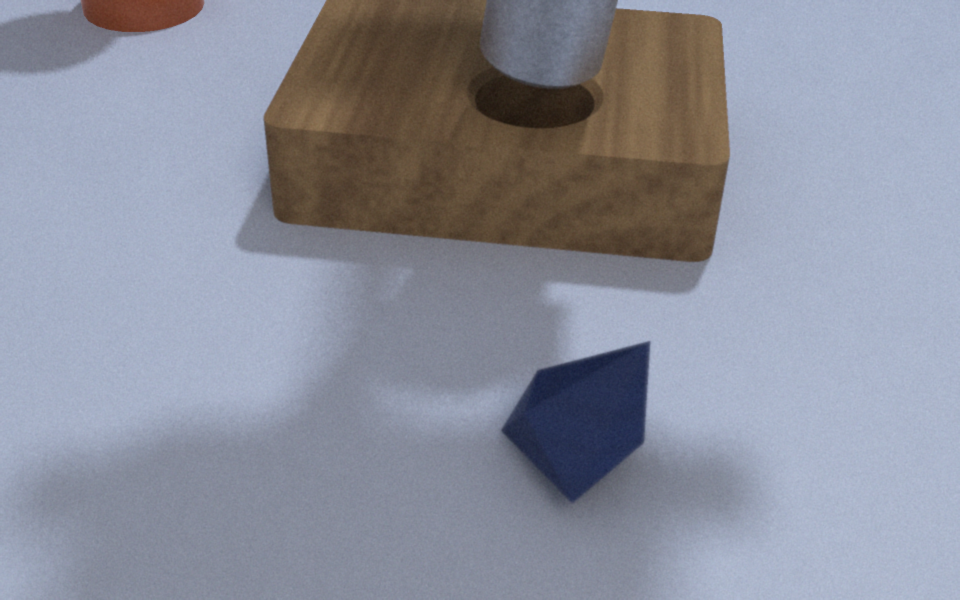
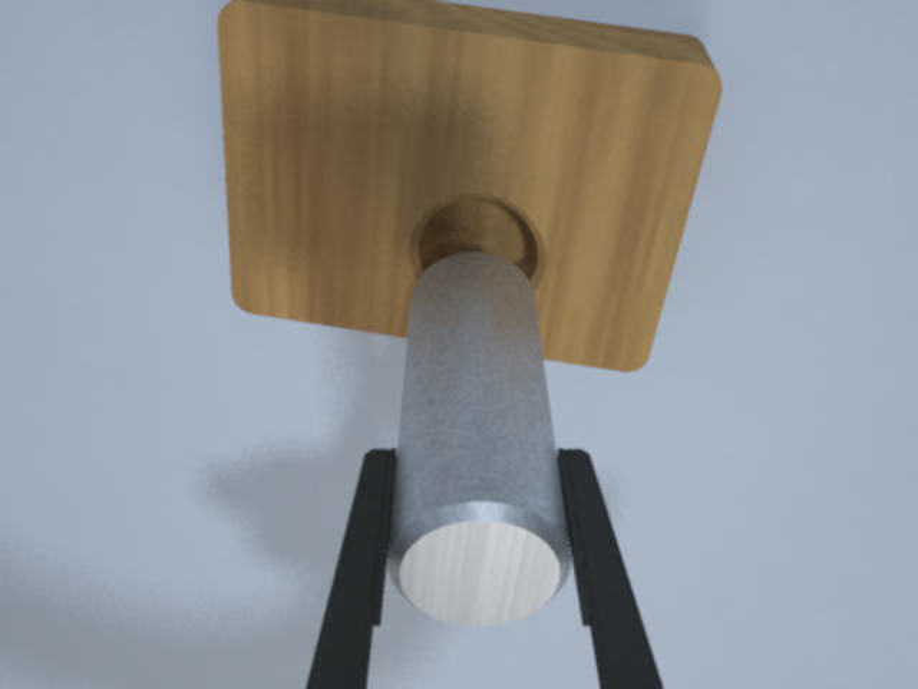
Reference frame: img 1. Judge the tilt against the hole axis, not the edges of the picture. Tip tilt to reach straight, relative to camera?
3° toward the camera.

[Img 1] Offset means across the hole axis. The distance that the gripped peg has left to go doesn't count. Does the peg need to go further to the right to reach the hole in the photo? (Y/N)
N

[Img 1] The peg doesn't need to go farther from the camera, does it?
Yes, it does.

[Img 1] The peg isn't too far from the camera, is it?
No, it isn't.

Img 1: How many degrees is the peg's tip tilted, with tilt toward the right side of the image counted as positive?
-7°

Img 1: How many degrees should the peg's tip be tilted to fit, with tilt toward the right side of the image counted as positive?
7°
